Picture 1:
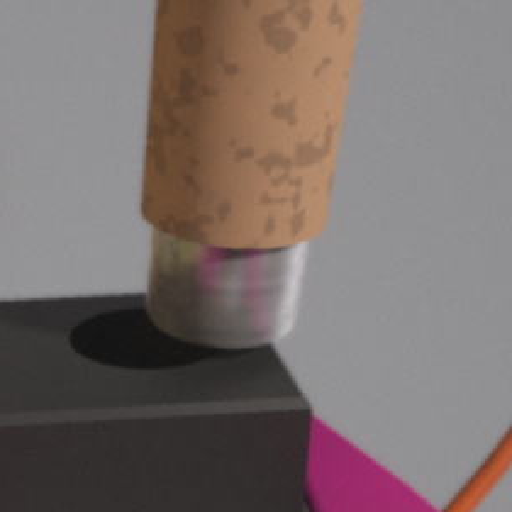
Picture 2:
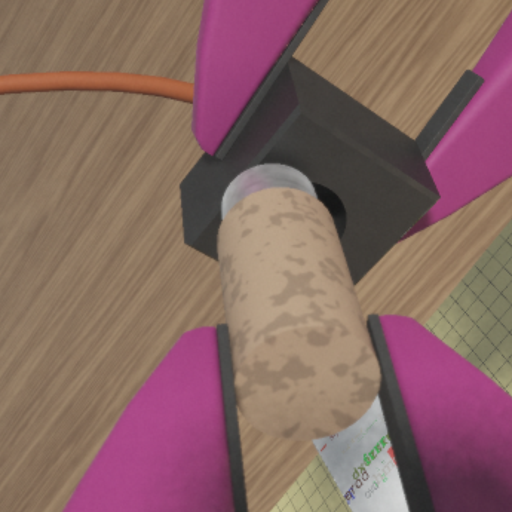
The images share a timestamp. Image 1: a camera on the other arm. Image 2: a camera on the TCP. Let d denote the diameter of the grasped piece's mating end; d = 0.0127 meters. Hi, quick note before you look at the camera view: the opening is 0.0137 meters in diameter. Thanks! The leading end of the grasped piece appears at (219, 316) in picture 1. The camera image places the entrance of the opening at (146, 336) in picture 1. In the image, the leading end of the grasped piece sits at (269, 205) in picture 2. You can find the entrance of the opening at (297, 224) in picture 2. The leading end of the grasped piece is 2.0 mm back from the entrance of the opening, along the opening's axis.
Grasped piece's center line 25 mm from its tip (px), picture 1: (256, 10)
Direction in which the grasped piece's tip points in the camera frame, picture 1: [-0.02, 0.86, 0.51]
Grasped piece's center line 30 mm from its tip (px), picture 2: (297, 340)
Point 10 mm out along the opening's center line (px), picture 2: (307, 268)
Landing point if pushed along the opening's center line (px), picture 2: (267, 197)
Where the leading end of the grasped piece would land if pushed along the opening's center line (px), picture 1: (218, 338)
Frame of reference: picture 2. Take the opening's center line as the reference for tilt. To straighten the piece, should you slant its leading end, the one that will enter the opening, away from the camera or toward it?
toward
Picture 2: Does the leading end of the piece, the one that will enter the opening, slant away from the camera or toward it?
away
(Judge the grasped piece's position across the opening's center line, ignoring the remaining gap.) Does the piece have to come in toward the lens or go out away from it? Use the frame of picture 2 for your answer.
out
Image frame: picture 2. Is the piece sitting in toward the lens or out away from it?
in
